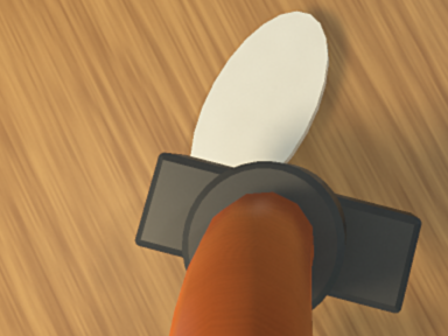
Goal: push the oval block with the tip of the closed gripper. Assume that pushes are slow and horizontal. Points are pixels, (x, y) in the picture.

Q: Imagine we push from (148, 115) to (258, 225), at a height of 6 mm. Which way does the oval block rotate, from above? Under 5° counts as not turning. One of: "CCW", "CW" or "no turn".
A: CCW
